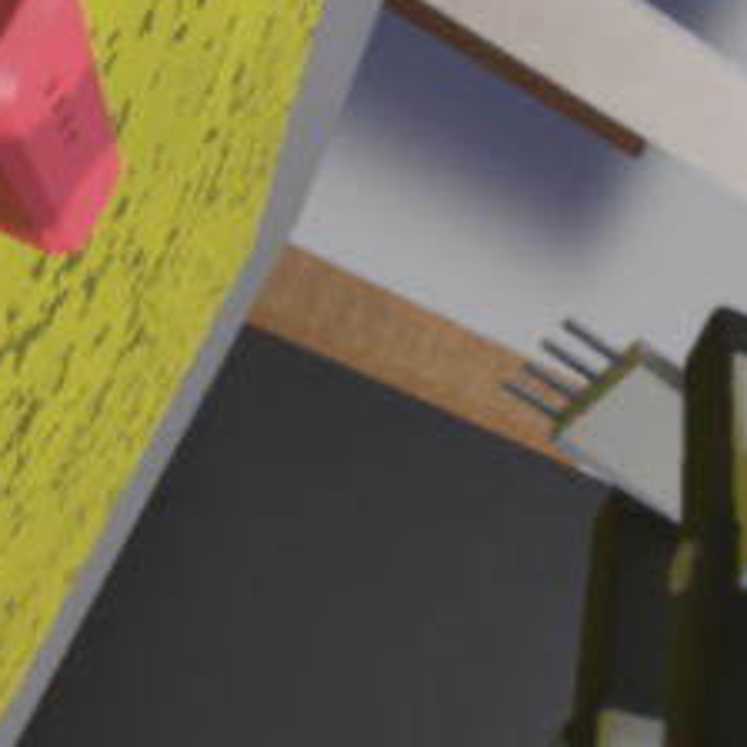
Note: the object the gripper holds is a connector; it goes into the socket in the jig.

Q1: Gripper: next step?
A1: Tilt the connector's rear end 8 deg up in the image and 6 deg closer to the camera, pivoting on its tip. Roll it 36 deg counterclockwise, as seen from its rear end. Shift the connector 1 mm up in the image and 2 mm closer to the camera. Then guide it straight in.

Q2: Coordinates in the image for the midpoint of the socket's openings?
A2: (63, 115)

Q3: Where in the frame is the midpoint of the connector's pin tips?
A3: (533, 351)

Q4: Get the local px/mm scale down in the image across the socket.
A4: 12.0

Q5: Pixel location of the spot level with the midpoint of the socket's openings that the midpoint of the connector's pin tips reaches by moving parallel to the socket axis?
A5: (67, 124)
